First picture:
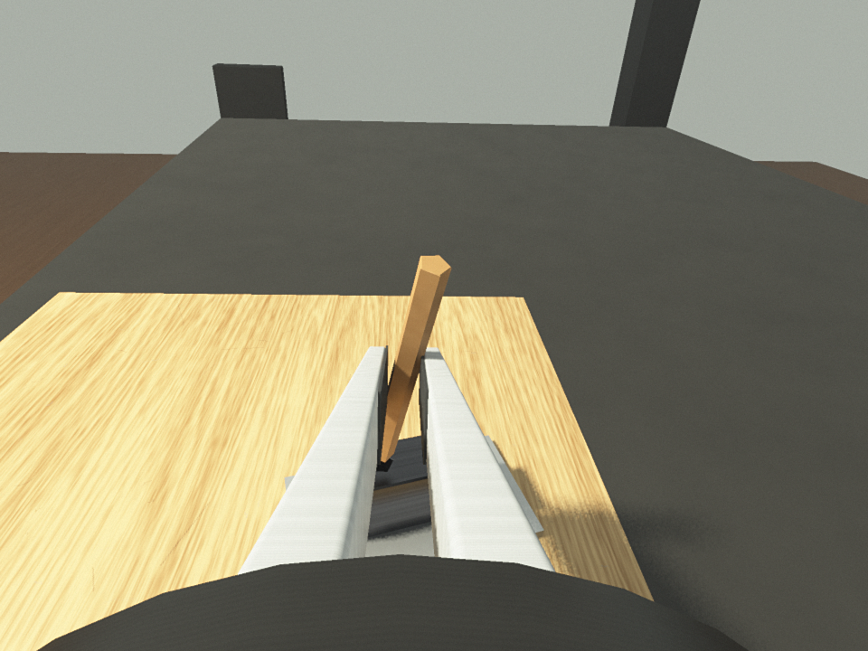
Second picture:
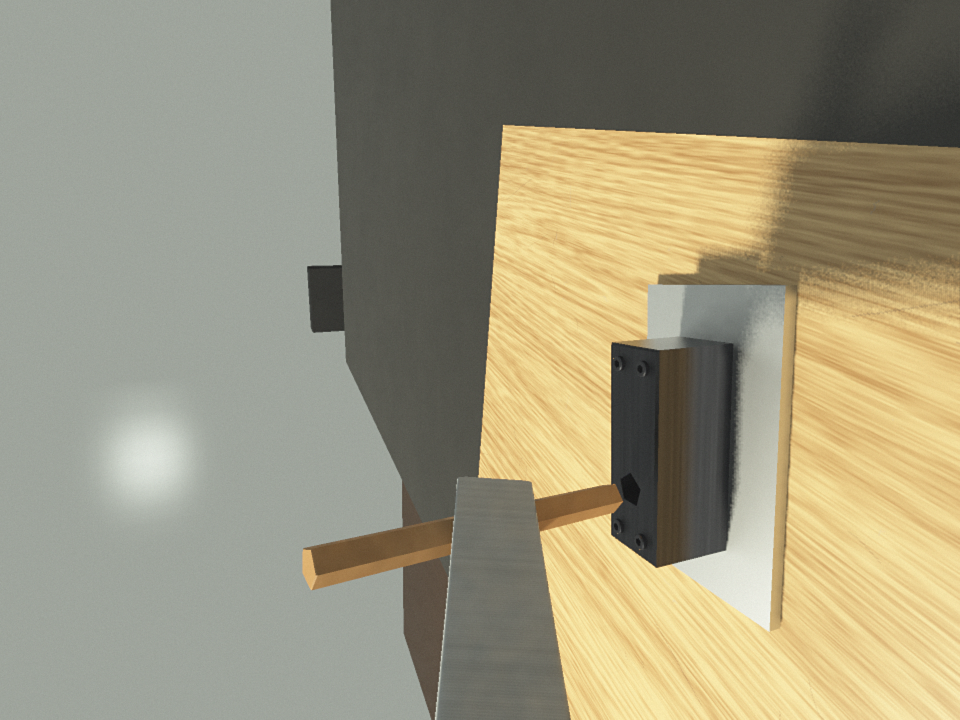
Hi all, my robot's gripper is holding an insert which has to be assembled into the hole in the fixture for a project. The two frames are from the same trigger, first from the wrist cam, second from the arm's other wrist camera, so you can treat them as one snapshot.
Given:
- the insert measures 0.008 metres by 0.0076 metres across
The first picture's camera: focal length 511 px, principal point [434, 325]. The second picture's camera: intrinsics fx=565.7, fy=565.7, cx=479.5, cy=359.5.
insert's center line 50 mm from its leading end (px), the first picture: [408, 358]
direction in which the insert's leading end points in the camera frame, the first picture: [-0.22, 0.70, 0.68]
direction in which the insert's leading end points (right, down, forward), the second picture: [0.81, -0.01, 0.59]
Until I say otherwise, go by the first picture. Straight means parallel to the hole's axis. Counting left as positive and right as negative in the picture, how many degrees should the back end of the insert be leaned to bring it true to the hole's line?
9°
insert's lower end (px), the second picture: [611, 497]
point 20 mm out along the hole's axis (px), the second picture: [568, 501]
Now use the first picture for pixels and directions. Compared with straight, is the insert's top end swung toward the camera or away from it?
The top end is swung toward the camera.
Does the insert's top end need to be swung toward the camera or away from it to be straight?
The top end needs to be swung away from the camera.
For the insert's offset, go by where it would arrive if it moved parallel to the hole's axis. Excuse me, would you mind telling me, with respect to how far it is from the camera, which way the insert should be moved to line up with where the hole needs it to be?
Farther from the camera
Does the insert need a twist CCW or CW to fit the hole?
It needs a 16° twist CCW.
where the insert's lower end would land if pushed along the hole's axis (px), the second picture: [636, 492]
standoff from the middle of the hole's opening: 8 mm
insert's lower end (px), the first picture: [382, 452]
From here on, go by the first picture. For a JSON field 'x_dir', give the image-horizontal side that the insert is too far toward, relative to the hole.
right
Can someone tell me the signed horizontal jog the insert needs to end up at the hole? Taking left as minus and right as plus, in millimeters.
-1 mm
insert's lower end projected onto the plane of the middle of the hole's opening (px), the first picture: [382, 468]
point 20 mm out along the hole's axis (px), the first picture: [379, 421]
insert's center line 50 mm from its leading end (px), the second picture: [460, 532]
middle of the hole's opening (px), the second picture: [630, 489]
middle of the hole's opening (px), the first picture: [380, 462]
